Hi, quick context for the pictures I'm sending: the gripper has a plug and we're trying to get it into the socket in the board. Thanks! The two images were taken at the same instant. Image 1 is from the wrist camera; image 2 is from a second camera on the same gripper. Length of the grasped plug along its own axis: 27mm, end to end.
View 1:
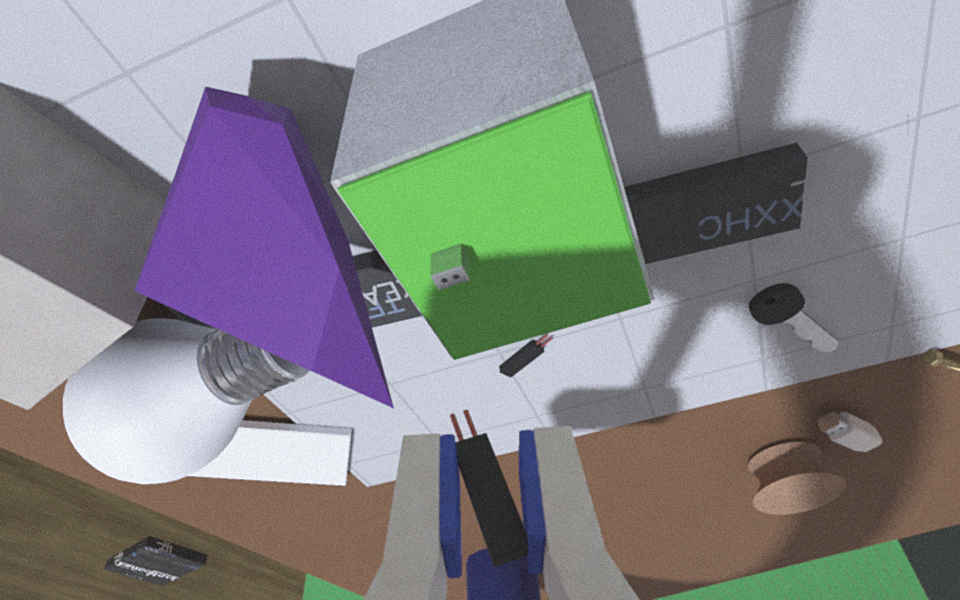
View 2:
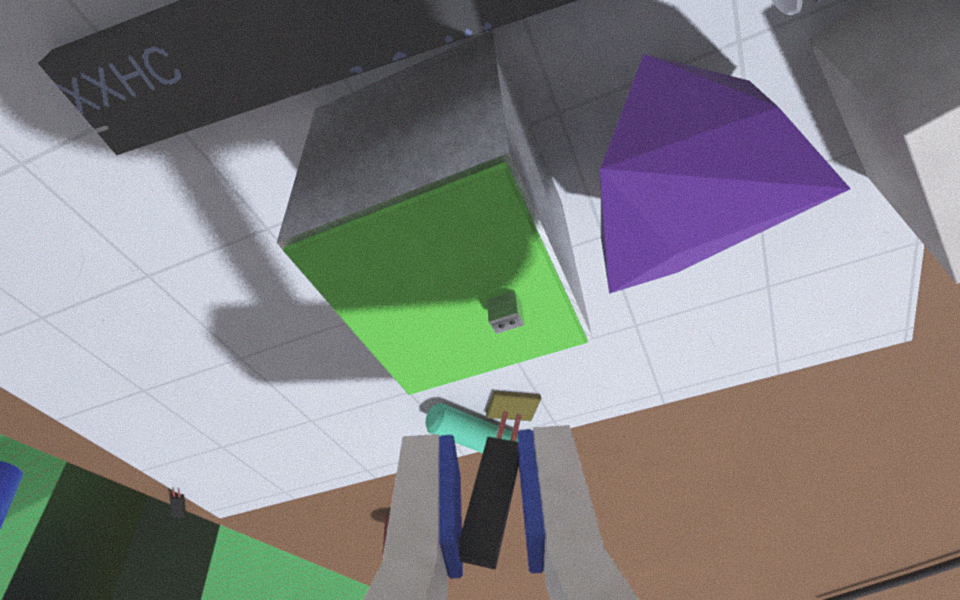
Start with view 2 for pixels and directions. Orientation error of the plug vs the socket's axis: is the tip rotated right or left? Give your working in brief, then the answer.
Tip at (512, 413)
20 mm back along its center line: (486, 516)
If it were straight, that would be at (522, 519)
The difference has a component of 34.8 px left
At about 6.26 px/mm, that's 34.8 / 6.26 = 5.6 mm
Its rear end leans asin(5.6 / 20) = 16° that way, so its tip points right
Answer: right
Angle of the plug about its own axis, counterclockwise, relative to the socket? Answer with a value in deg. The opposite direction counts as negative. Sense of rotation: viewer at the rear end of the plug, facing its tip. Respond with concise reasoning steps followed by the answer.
Across its tip, its midline runs from (502, 412) to (521, 415)
Matched to the socket, that would run from (503, 414) to (521, 413)
So it's rolled about 19° clockwise
Answer: -19
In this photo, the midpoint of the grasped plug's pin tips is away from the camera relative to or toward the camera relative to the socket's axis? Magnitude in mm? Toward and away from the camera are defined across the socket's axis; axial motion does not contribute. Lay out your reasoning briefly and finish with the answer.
View 2: tip at (512, 413), socket at (506, 324)
View 1: tip at (459, 413), socket at (450, 279)
Let g be the gap along the axis, d the offset away from view 2's camera, and s the offset to the right in view 2
s ≈ -0.6 mm
In view 2 it looks 16.2 mm out along the axis: 0.74 g + 0.67 d = 16.2
In view 1 it looks 24.2 mm out along the axis: 0.69 g - 0.72 d + 0.07 s = 24.2
Solving: g = 28.0 mm, d = -6.8 mm
Answer: toward, 6.8 mm
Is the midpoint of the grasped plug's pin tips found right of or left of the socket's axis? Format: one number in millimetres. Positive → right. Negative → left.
-0.6
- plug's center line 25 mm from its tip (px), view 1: (507, 542)
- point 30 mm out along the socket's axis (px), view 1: (451, 400)
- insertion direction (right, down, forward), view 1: [-0.04, -0.71, 0.70]
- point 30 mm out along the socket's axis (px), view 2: (518, 443)
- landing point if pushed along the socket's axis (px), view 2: (501, 303)
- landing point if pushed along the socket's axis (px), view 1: (456, 302)
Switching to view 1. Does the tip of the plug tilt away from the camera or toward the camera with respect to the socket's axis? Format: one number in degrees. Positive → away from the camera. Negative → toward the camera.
1
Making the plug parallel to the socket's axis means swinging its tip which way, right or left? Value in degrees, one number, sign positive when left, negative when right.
-16
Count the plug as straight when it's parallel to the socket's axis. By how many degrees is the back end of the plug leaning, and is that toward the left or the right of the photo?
16°, toward the right.
